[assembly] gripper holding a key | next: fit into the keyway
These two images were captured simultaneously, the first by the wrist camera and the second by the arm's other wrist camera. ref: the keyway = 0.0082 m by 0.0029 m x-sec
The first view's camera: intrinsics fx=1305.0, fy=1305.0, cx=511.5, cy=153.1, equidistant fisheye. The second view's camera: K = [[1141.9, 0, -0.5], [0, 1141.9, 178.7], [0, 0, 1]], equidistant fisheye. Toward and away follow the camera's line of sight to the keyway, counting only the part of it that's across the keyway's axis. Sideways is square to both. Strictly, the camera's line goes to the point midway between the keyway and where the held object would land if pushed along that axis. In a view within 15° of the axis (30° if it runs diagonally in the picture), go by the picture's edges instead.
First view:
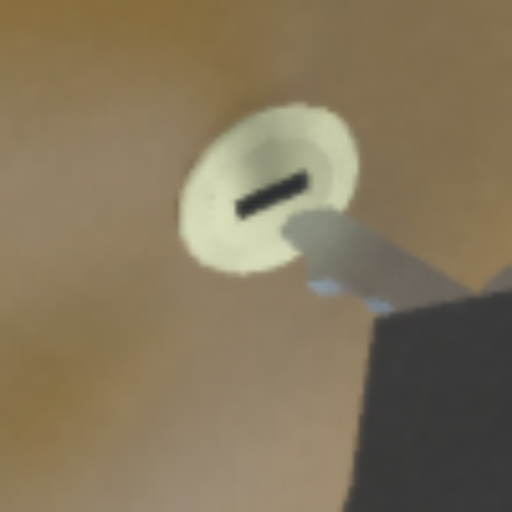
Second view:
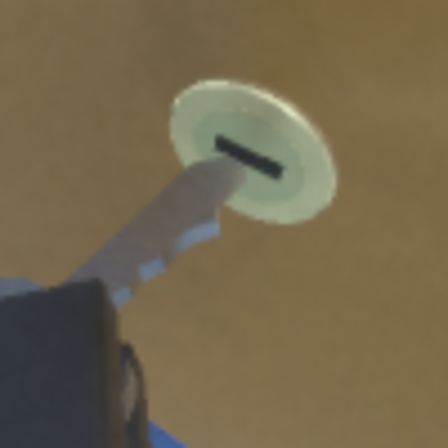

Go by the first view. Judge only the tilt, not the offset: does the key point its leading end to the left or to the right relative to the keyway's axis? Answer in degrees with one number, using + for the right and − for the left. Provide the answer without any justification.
-14
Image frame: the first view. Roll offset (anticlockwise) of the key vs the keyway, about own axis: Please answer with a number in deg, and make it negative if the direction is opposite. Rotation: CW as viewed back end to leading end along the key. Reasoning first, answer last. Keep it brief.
Across its leading end, its midline runs from (282, 236) to (297, 219)
Matched to the keyway, that would run from (281, 233) to (298, 222)
So it's rolled about 18° anticlockwise
Answer: +18
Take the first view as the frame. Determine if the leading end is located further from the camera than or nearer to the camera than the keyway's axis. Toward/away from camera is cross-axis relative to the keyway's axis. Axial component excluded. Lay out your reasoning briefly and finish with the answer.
The first view: leading end at (290, 228), keyway at (272, 194)
The second view: leading end at (237, 166), keyway at (248, 157)
Let g be the gap along the axis, d the offset away from the first view's camera, and s the offset to the right in the first view
s ≈ -0.7 mm
In the first view it looks 3.6 mm out along the axis: 0.71 g + 0.7 d = 3.6
In the second view it looks 1.5 mm out along the axis: 0.79 g - 0.52 d + 0.33 s = 1.5
Solving: g = 3.3 mm, d = 1.8 mm
Answer: further
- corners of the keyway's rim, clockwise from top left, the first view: (233, 200), (307, 168), (310, 189), (238, 221)
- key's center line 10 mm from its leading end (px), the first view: (354, 269)
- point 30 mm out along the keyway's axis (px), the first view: (430, 393)
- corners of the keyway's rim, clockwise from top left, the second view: (217, 132), (284, 165), (279, 182), (213, 149)
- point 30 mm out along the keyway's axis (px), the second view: (104, 364)
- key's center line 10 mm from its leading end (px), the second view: (174, 227)
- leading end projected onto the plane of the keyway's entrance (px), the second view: (251, 146)
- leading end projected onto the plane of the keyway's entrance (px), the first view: (275, 208)
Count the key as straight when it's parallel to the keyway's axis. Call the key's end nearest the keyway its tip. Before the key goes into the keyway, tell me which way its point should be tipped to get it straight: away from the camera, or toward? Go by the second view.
Away
